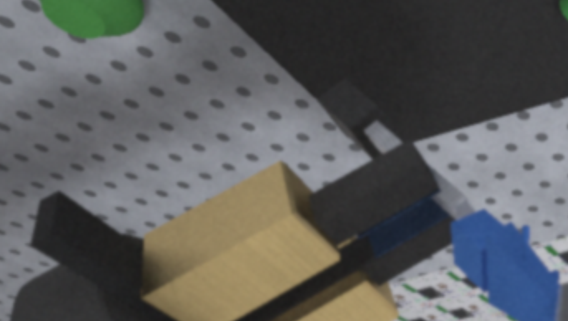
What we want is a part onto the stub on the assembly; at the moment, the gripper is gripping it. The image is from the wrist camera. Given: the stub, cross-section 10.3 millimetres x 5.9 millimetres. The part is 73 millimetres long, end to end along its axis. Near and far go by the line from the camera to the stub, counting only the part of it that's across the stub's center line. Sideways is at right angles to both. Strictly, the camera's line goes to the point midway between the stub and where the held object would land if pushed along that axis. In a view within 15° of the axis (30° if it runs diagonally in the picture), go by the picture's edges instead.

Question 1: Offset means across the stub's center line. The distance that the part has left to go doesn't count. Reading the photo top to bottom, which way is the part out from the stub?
Toward the bottom

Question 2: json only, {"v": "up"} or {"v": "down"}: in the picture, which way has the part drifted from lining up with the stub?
{"v": "down"}

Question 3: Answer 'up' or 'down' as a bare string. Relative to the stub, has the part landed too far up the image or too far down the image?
down

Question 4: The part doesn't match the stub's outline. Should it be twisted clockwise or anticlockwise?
anticlockwise

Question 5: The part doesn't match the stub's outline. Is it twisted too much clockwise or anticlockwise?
clockwise
